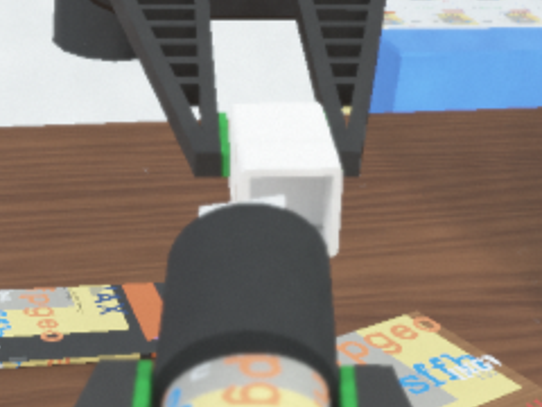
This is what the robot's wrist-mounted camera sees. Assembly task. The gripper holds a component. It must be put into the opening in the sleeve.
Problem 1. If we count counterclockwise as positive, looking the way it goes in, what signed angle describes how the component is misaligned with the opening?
10°
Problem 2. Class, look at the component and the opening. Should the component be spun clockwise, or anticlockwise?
clockwise
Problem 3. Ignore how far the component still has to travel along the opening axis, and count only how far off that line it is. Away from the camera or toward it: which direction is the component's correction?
Away from the camera.
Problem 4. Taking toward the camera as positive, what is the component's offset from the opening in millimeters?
11.5 mm
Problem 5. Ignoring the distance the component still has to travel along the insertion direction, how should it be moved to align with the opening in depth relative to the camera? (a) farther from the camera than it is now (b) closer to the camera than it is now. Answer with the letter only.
a
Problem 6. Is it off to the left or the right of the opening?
left
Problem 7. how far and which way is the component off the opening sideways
5.9 mm left
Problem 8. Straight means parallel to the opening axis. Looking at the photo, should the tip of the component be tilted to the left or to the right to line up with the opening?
To the left.
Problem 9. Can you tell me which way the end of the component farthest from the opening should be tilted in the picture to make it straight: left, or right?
Right
